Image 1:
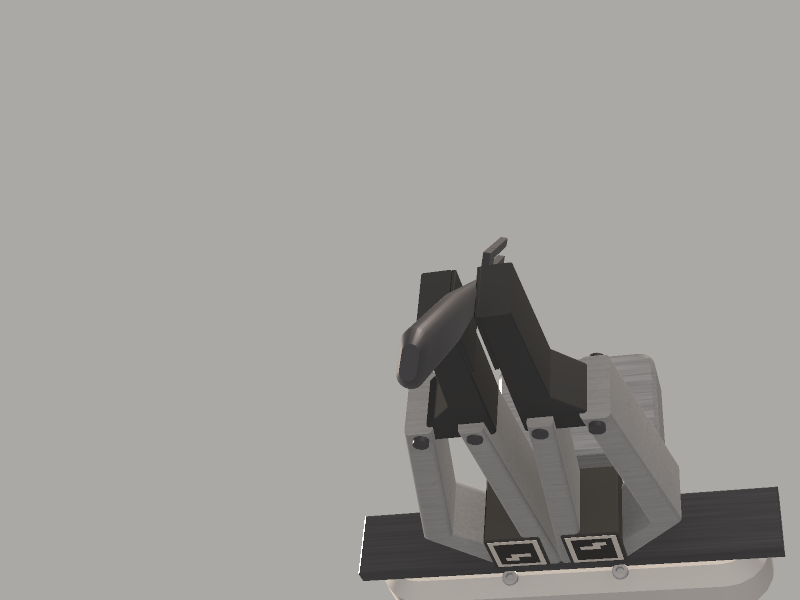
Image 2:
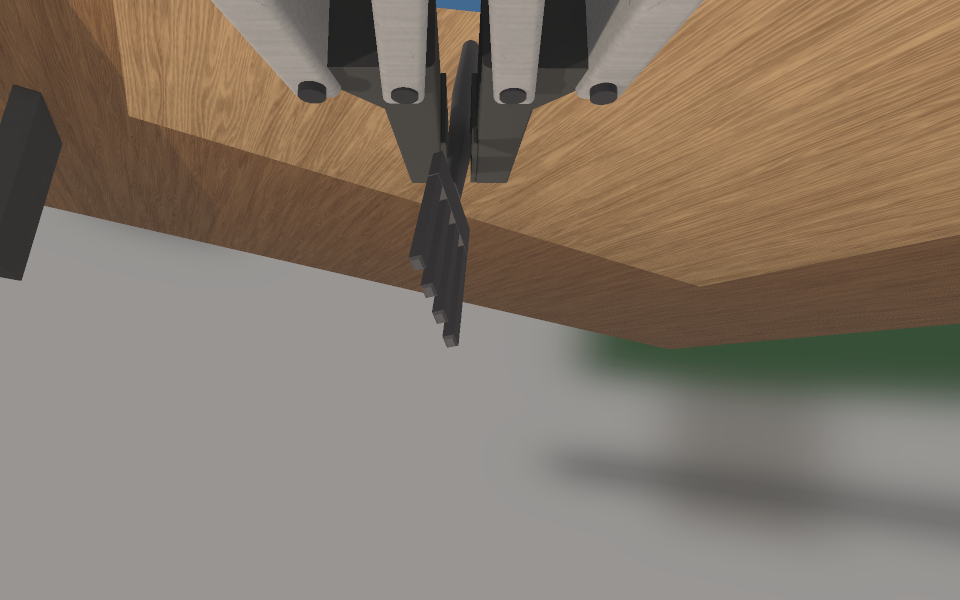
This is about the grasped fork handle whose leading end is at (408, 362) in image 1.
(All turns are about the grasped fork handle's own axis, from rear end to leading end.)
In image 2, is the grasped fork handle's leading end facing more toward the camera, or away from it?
away

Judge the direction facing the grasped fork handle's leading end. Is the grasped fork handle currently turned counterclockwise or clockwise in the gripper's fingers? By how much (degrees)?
17° clockwise
